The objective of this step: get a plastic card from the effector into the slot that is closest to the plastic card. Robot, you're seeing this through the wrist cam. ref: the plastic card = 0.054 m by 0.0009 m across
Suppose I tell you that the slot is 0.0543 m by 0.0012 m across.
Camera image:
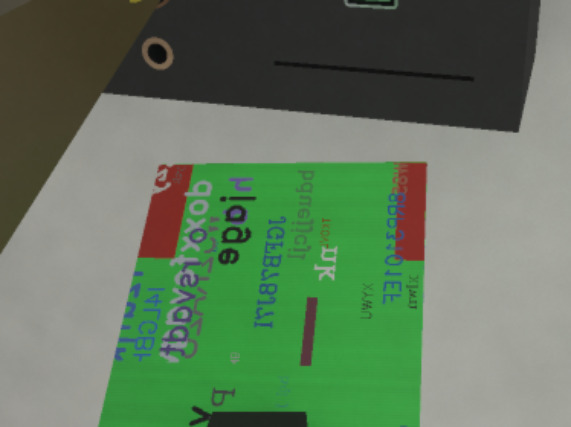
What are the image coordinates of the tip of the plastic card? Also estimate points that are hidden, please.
(290, 163)

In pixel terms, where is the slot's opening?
(371, 70)

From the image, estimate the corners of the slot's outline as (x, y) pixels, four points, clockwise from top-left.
(277, 61), (470, 76), (469, 81), (277, 65)

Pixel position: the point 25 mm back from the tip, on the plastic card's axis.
(275, 275)

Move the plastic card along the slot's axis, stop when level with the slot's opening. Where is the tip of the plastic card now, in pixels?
(368, 50)

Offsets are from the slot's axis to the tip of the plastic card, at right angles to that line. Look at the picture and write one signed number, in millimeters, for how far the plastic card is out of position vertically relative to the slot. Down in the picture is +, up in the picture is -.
-6 mm

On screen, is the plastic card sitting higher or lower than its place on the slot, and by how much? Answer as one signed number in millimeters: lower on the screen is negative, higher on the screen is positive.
+6 mm

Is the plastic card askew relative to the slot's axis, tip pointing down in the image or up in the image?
up

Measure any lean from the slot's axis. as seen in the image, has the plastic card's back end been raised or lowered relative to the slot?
it's been lowered.

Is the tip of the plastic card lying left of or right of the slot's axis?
left

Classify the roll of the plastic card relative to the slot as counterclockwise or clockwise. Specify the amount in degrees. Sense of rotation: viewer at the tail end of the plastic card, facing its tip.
counterclockwise, 1 degree
